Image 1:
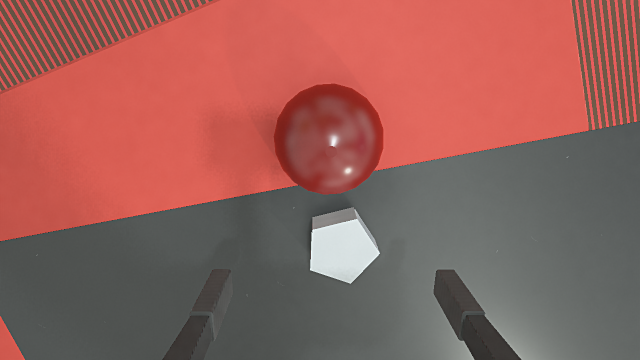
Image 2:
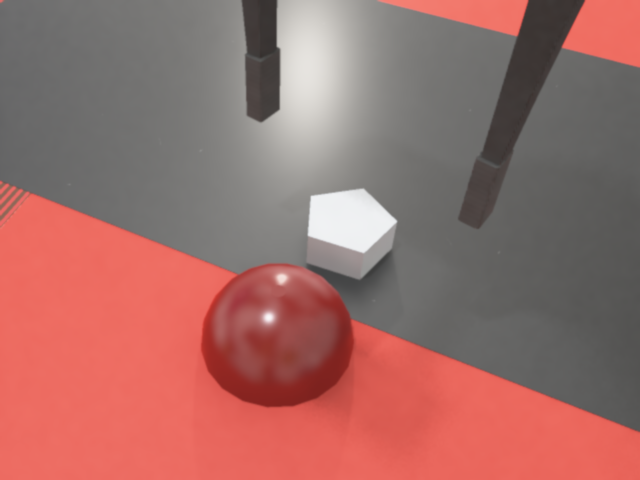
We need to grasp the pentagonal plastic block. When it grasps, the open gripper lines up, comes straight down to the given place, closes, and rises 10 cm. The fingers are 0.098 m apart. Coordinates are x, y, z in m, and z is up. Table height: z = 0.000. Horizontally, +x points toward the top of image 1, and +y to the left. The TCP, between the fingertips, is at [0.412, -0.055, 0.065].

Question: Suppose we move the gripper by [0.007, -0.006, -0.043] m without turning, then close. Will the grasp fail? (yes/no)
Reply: yes
